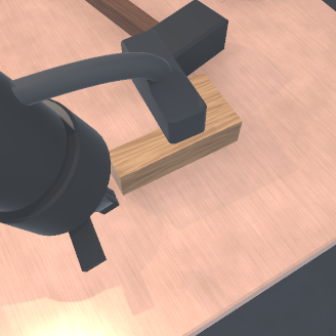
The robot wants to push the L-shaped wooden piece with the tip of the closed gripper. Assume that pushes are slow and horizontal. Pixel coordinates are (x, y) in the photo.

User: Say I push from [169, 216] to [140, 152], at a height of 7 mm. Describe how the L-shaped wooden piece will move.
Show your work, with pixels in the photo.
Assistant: In the photo, it goes mostly up.
The center of mass is at [181, 135]. Projected to the push's height, it's at [180, 140].
The push's line passes left of the center of mass.
Pushing up, left of the center of mass, turns it clockwise.
Answer: It slides, and turns clockwise by about 30° (seen from above).
